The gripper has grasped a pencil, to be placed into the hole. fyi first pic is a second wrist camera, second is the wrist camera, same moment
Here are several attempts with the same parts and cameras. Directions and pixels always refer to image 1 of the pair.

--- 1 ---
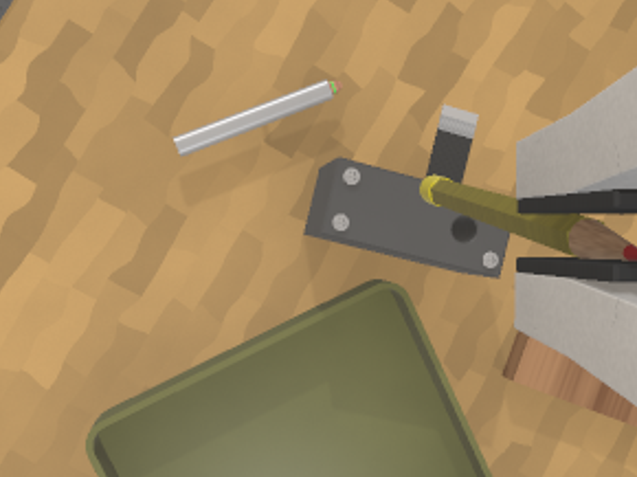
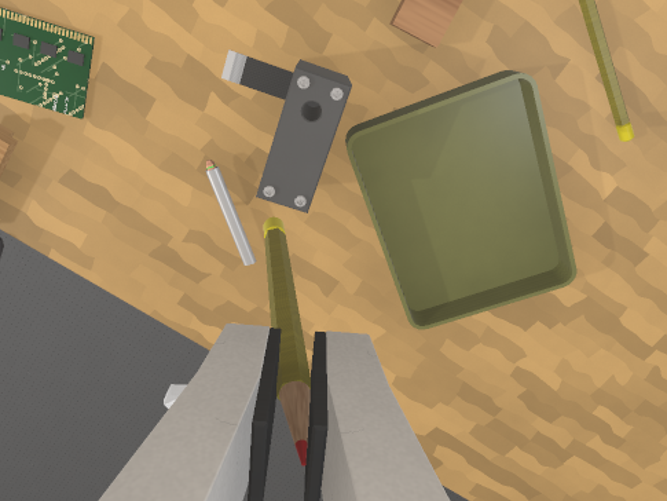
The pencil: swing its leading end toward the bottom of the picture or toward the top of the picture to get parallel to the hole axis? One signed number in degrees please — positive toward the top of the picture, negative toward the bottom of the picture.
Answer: -8.2
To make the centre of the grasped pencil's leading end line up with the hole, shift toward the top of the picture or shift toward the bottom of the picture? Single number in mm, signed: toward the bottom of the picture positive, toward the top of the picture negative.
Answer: 13
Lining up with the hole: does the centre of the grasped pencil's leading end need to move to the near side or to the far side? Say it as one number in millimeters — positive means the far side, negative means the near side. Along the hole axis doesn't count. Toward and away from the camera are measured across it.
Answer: 30
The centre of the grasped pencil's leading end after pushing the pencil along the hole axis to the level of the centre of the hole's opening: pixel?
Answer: (377, 199)

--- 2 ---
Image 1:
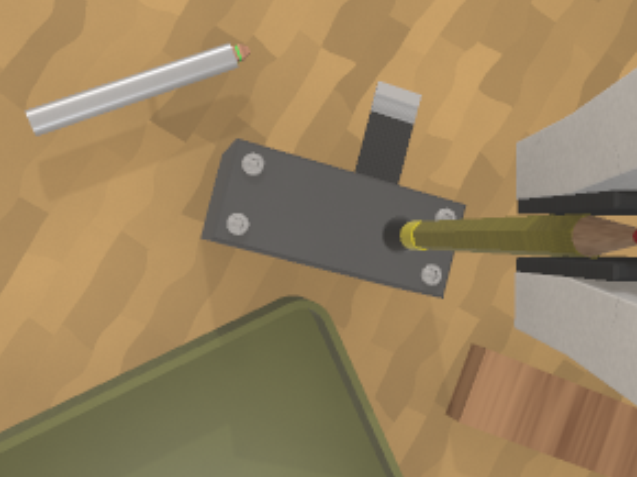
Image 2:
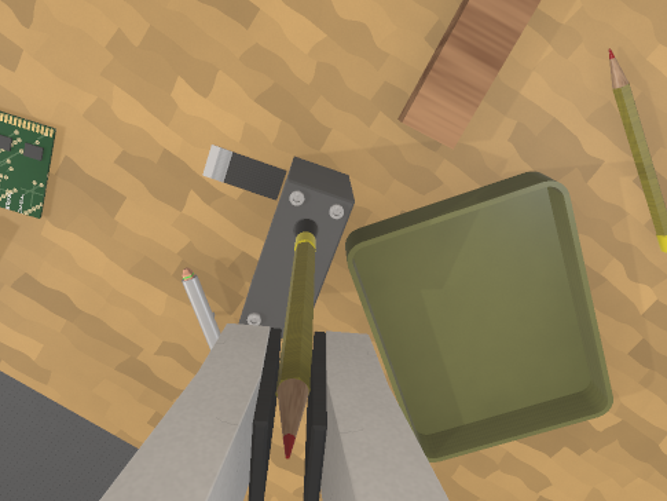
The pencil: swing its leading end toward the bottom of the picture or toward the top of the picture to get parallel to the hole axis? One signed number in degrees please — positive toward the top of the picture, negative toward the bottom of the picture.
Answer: 0.0
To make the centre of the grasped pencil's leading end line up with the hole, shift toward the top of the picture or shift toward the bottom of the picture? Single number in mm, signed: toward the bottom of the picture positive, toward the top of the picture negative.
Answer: 0
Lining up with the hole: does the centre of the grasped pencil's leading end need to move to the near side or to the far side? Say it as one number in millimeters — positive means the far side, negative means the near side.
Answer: 0
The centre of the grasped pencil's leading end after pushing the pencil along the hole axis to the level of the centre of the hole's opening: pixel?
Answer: (400, 235)

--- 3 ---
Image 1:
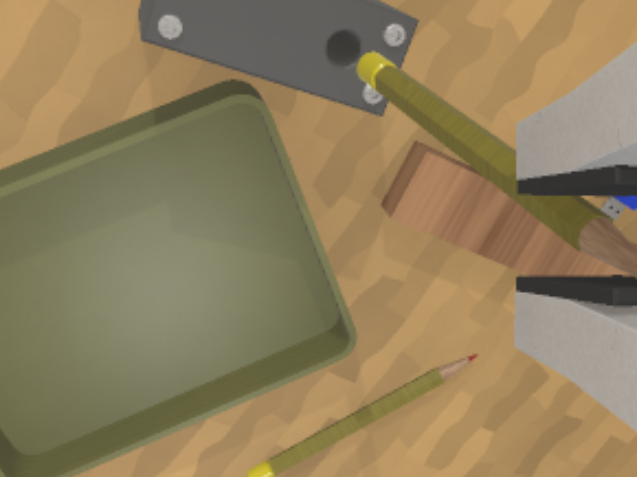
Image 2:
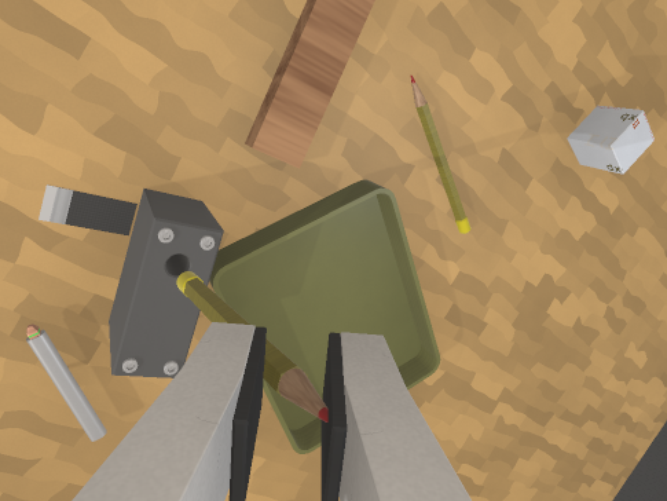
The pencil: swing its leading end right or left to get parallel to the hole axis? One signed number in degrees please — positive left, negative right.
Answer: -8.6
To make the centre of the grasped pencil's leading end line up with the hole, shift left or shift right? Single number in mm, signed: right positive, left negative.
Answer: -2
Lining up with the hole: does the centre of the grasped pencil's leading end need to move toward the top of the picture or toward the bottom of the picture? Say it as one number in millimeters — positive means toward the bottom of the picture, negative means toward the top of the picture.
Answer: 0
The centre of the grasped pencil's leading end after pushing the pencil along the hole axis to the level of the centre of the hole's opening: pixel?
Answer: (350, 50)

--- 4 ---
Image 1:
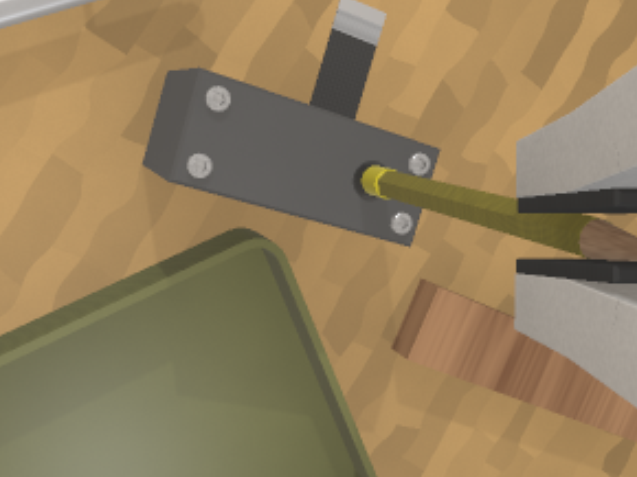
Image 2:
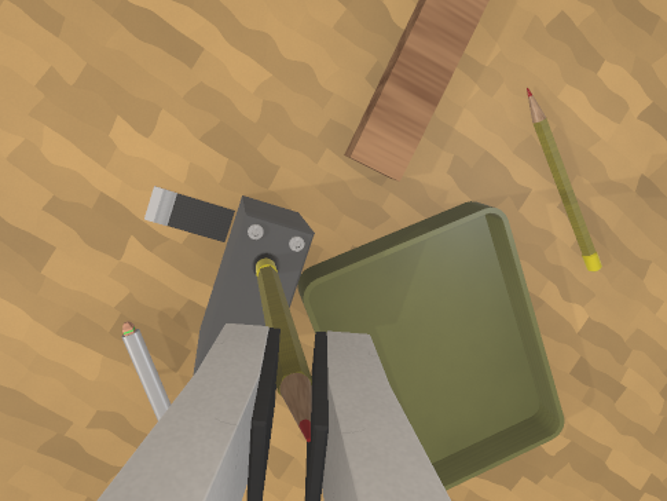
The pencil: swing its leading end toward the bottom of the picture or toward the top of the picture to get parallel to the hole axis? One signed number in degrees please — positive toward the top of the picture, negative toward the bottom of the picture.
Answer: 0.0
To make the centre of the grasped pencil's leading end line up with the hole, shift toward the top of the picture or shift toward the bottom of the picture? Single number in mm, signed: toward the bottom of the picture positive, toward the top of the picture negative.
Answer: 0
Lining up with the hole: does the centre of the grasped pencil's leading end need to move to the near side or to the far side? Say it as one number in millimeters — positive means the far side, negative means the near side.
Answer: 0
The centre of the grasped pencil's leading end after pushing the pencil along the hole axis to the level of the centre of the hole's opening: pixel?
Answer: (371, 179)

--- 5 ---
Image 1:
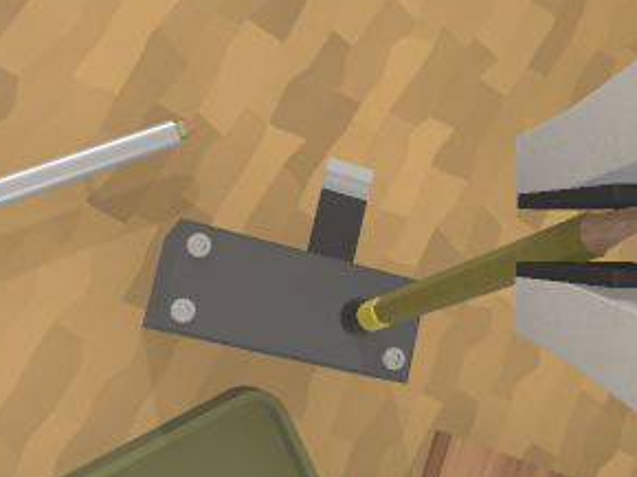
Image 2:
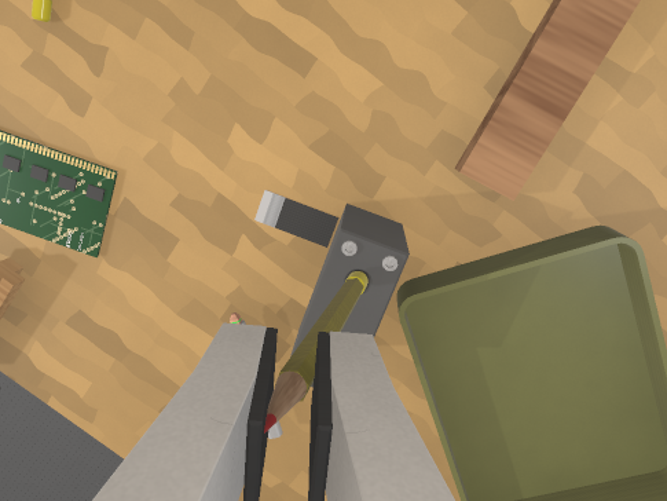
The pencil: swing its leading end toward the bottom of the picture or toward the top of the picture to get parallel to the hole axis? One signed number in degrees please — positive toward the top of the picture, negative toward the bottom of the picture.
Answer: 8.2
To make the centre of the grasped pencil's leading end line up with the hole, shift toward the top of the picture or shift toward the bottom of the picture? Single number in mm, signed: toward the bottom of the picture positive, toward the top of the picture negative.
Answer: 0
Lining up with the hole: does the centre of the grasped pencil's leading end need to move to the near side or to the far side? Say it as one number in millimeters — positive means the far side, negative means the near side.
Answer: -2
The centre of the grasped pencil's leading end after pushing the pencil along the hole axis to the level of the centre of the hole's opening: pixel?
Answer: (365, 317)
